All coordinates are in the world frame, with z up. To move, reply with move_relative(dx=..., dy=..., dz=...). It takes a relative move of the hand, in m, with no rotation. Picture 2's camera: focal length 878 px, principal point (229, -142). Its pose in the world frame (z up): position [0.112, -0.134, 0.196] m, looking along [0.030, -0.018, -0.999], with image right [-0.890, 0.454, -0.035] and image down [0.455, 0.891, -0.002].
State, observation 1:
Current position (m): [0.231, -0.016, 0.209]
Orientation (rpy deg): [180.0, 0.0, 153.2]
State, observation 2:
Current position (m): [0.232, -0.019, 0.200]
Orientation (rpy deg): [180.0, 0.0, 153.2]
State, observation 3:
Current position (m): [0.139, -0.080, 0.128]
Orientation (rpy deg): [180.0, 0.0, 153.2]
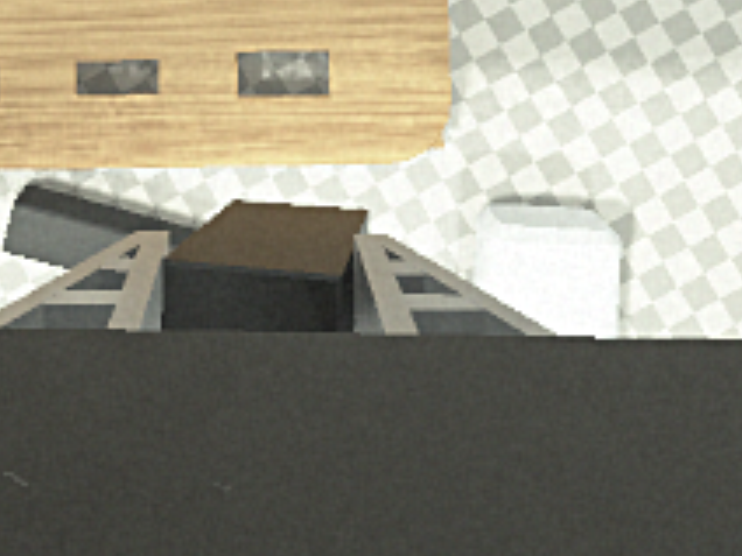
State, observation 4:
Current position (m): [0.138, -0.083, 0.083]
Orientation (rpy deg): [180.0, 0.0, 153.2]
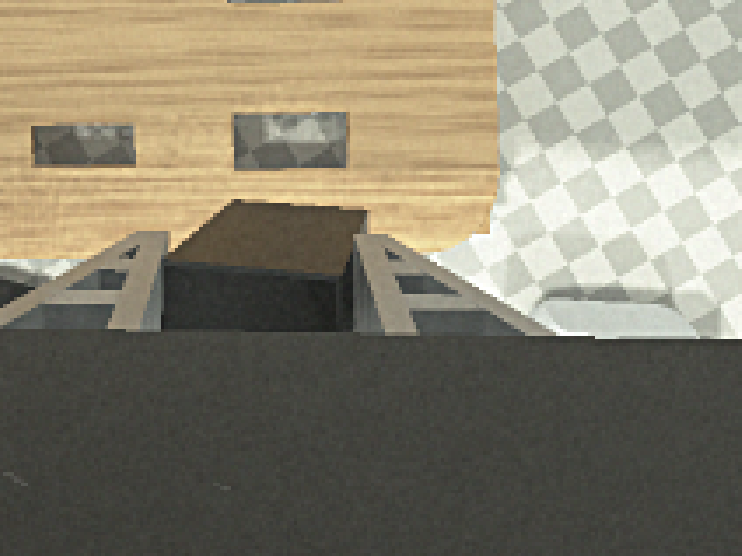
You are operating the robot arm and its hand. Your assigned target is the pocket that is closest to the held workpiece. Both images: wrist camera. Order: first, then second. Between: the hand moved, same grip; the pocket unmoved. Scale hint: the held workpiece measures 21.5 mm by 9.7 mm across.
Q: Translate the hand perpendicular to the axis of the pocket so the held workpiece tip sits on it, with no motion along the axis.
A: move_relative(dx=0.000, dy=0.000, dz=0.000)
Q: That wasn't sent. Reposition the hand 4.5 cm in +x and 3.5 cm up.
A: move_relative(dx=0.045, dy=0.000, dz=0.035)
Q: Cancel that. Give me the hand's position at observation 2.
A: [0.232, -0.019, 0.200]
